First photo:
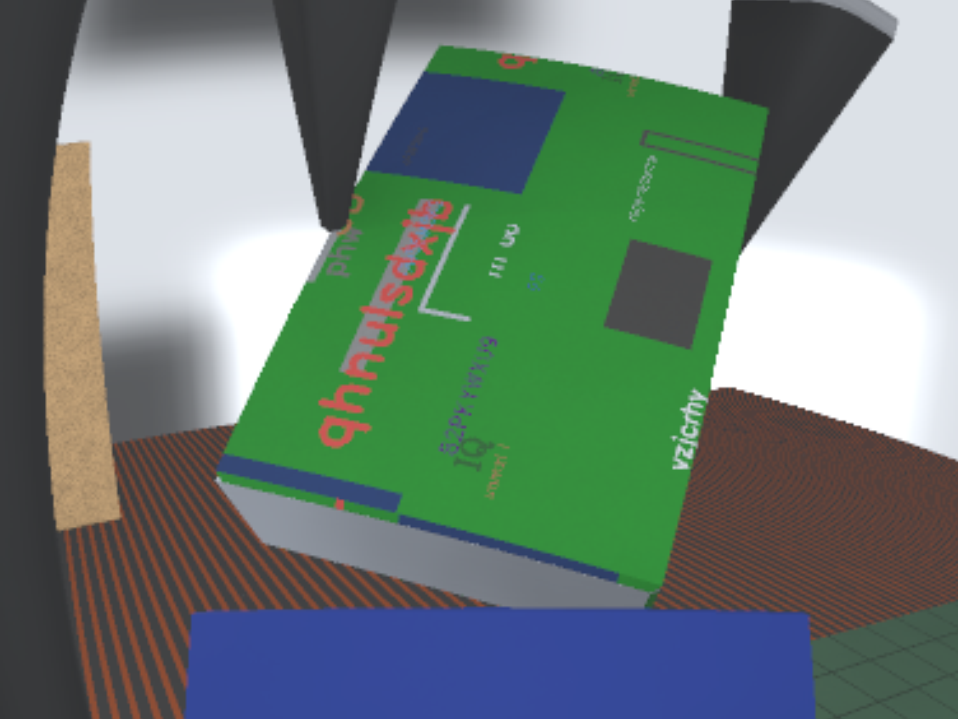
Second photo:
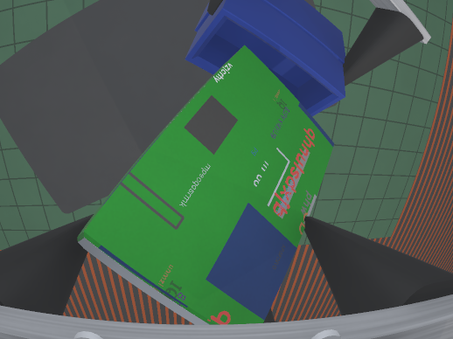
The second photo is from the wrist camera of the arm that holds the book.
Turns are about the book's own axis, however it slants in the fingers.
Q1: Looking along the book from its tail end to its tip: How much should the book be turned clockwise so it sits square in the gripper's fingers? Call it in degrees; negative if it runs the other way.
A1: -32
